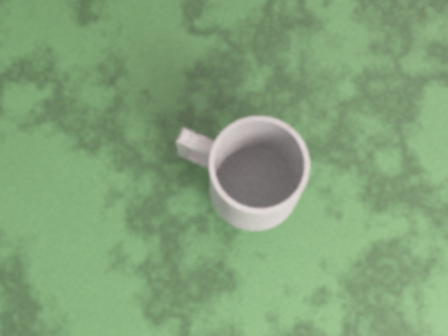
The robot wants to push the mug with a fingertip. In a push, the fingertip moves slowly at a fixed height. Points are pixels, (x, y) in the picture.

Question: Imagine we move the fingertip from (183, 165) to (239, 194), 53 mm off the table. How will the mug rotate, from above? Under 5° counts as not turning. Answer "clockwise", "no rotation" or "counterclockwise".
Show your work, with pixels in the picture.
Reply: In the picture, it goes mostly right.
The center of mass is at (248, 174). Projected to the push's height, it's at (250, 168).
The push's line passes below the center of mass.
Pushing right, below the center of mass, turns it counterclockwise.
Answer: counterclockwise
